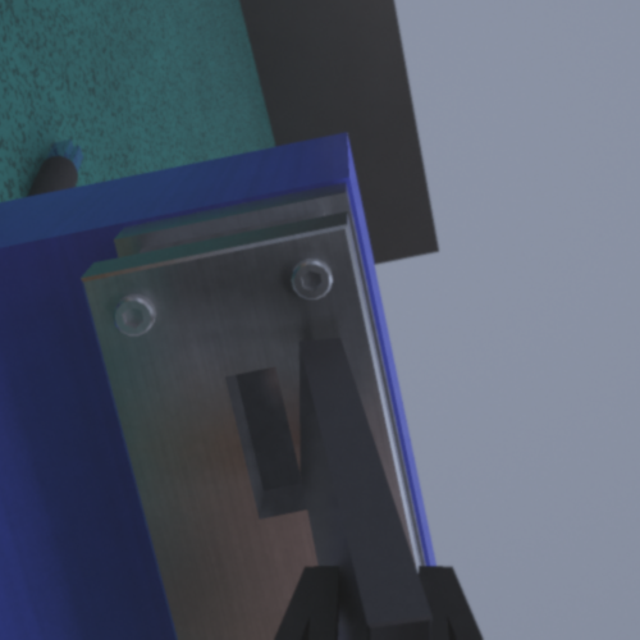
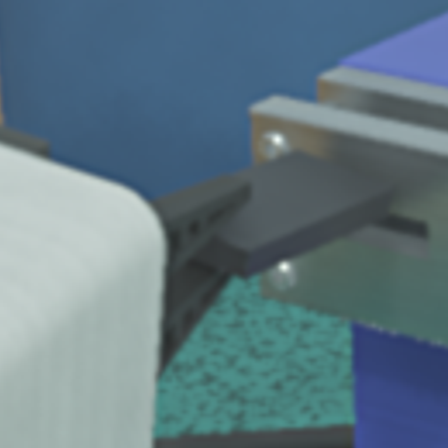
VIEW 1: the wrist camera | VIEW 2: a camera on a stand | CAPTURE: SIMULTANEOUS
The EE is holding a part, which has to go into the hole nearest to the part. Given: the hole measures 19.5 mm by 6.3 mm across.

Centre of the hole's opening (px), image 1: (267, 444)
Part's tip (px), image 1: (319, 406)
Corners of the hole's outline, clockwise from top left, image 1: (224, 376), (275, 366), (308, 509), (259, 519)
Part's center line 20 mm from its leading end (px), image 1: (346, 513)
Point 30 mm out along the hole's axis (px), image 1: (243, 598)
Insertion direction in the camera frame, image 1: [-0.04, -0.17, 0.98]
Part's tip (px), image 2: (343, 182)
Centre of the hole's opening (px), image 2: (378, 229)
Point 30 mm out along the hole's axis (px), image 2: (258, 291)
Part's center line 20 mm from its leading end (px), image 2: (279, 209)
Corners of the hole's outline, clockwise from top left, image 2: (328, 198), (428, 222), (429, 260), (330, 235)
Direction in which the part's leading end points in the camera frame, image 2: [0.48, -0.29, 0.83]
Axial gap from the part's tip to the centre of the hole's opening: 2.5 mm
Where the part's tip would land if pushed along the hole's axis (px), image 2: (353, 177)
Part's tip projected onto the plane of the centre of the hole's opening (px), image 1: (320, 397)
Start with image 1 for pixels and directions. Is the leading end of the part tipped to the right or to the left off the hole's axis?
Left
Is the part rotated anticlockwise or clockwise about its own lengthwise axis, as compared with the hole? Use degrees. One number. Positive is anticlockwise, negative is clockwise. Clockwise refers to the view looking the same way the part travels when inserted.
-11
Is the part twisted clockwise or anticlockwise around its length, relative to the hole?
Clockwise
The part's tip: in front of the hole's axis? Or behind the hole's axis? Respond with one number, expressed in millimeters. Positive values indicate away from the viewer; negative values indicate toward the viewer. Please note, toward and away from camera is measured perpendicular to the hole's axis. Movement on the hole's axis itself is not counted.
-6.8
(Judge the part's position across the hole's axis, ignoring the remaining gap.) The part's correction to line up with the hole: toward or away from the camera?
Away
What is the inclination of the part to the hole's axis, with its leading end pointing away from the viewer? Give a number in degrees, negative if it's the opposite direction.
-6
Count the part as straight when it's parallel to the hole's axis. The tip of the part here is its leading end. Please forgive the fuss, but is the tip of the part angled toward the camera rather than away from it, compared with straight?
Yes
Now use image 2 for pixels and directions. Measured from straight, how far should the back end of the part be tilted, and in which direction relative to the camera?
11°, away from the camera
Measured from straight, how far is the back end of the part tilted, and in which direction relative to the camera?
11°, toward the camera
